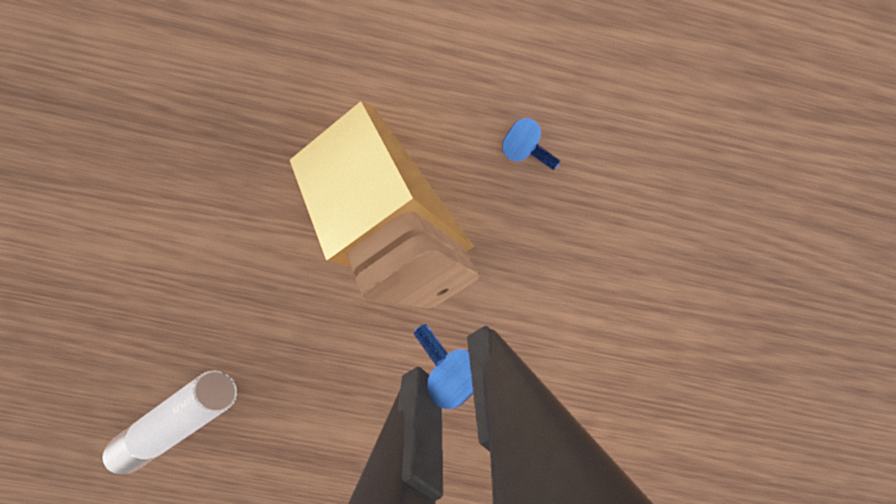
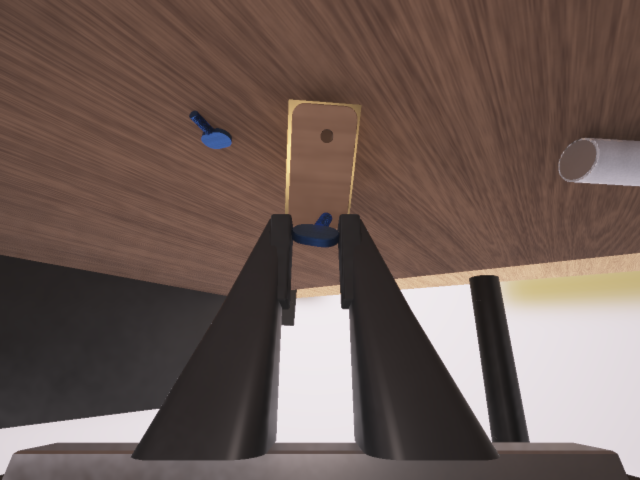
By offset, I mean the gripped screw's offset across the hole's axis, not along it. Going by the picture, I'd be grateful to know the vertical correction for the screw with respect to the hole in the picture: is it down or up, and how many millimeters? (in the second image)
Up, 31 mm
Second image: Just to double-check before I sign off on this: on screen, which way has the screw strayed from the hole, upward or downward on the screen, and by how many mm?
Downward, 31 mm
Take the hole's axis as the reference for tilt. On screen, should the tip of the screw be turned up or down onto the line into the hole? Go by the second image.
down
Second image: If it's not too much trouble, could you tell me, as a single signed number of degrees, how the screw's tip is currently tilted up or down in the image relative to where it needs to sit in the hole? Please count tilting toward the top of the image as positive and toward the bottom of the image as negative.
+6°
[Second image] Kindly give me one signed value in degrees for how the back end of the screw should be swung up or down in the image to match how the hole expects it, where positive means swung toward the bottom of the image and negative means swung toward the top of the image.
-6°
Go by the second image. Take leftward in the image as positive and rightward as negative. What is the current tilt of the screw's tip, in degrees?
-15°
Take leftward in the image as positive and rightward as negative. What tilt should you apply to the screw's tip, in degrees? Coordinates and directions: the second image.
15°
